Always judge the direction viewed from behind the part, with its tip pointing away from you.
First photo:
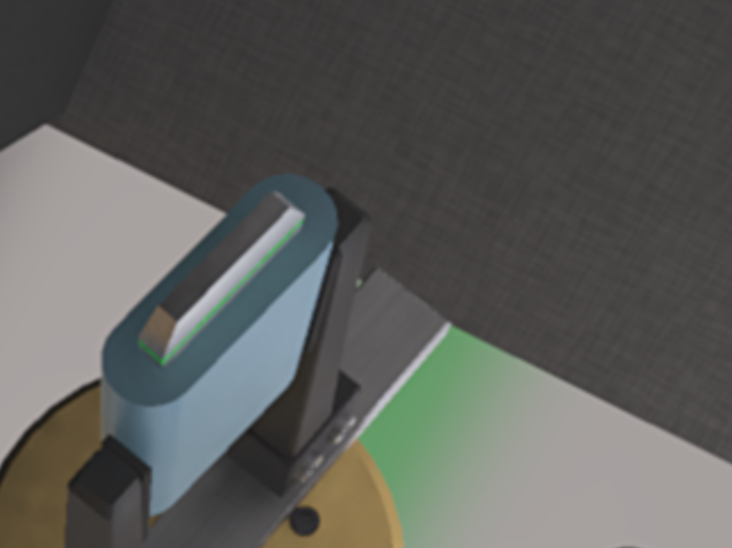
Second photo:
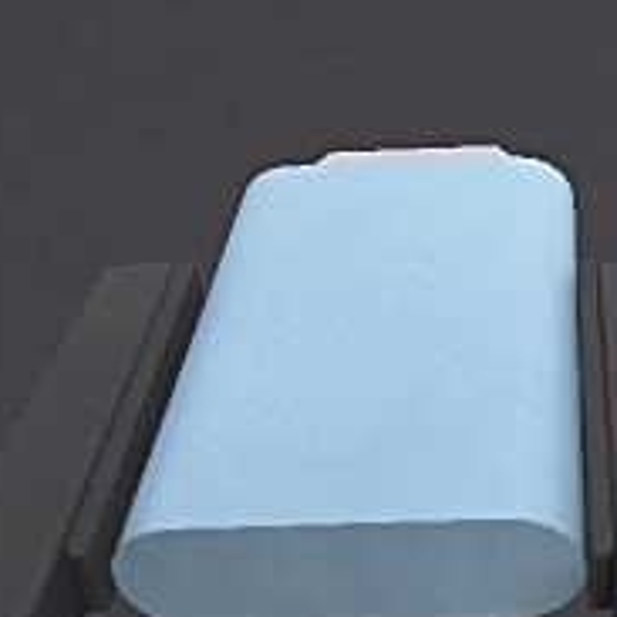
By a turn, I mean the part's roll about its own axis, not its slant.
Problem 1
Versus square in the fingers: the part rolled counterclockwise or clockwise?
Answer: counterclockwise
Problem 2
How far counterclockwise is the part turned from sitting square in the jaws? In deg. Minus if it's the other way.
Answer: 3.0
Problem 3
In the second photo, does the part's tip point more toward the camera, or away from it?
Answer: away
